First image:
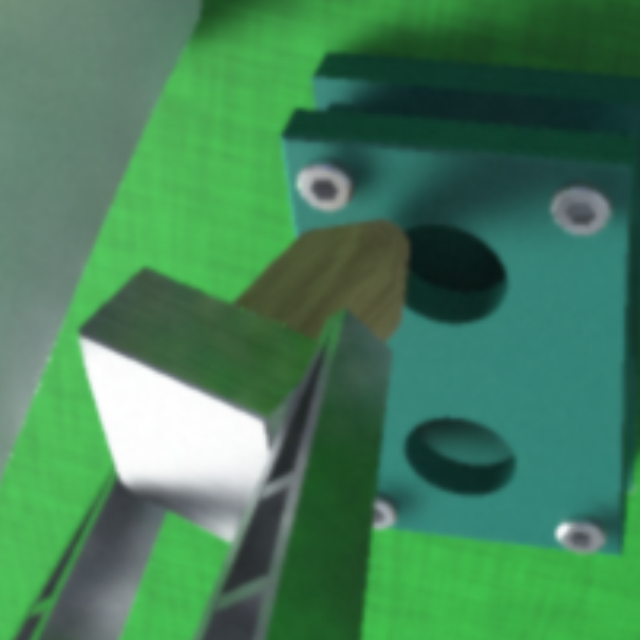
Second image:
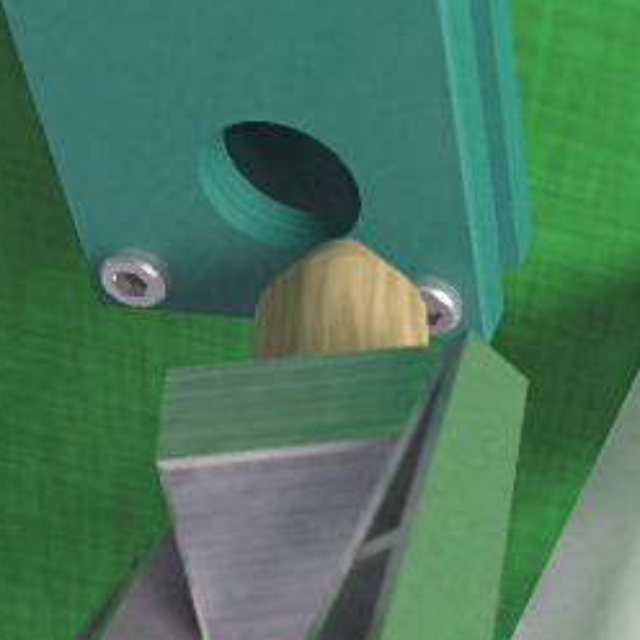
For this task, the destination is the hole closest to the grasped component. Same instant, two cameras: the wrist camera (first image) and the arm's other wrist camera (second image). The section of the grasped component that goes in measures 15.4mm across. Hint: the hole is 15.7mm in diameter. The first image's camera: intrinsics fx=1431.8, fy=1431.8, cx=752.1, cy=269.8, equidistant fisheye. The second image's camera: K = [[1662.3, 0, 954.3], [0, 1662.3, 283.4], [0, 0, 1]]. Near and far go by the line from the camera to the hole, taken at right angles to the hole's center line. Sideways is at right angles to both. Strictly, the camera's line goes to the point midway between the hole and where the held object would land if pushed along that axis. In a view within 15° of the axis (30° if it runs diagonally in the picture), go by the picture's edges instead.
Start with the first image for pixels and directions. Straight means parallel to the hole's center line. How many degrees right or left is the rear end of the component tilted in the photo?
17° left.

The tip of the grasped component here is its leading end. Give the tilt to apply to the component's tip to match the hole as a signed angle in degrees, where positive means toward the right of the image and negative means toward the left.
-17°

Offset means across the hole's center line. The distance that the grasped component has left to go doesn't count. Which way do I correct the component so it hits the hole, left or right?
right

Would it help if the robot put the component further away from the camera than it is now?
Yes

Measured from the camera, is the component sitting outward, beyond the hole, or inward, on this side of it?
Inward

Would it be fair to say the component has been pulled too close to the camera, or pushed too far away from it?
pulled
